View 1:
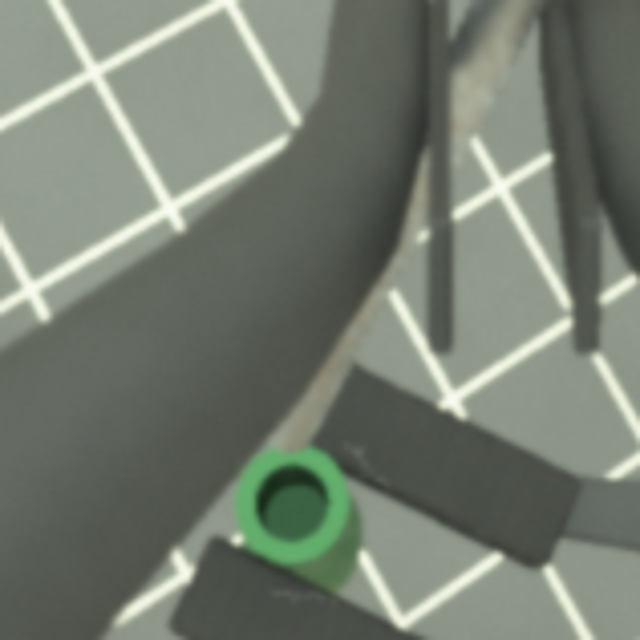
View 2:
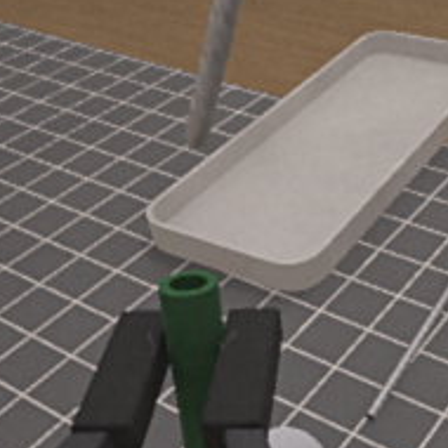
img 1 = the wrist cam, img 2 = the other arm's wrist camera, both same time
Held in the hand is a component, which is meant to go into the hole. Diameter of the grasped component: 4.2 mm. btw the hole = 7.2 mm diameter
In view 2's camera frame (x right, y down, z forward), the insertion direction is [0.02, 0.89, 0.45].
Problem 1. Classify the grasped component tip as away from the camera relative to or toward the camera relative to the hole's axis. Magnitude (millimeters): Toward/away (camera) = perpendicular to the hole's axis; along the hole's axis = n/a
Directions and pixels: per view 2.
away, 1 mm
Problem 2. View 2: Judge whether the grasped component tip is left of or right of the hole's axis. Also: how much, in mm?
right, 4 mm
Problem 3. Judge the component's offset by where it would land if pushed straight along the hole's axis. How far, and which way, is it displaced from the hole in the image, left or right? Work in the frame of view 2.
4 mm right
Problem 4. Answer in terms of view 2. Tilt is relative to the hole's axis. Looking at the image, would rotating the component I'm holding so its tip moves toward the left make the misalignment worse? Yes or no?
Yes
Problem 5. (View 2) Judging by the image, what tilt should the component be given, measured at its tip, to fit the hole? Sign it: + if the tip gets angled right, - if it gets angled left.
18.5°
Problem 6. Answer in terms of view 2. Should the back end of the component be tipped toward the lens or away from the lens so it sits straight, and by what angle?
Away from the lens, 9.2°
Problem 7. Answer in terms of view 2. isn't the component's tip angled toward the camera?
no
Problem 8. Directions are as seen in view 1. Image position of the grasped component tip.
(289, 429)
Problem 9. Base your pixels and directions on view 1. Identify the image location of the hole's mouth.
(292, 502)
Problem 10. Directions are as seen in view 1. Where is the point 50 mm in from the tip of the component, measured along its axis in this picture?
(434, 146)
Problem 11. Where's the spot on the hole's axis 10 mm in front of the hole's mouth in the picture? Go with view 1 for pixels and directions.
(289, 496)
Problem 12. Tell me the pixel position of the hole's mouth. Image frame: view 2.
(188, 282)
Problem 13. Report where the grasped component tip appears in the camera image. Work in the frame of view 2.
(195, 141)
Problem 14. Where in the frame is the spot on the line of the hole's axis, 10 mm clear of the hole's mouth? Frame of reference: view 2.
(180, 231)
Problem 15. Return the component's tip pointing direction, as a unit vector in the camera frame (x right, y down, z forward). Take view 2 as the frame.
[-0.33, 0.81, 0.49]
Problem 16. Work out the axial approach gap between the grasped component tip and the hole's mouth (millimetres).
25 mm
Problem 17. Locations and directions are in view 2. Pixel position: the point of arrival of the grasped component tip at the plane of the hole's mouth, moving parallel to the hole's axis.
(212, 278)
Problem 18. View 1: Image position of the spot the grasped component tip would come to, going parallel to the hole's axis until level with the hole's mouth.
(295, 454)
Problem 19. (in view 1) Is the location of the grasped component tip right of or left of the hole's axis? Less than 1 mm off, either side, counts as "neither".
neither
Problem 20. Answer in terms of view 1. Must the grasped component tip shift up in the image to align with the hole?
no
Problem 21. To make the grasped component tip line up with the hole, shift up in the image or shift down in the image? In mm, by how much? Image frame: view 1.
down, 4 mm
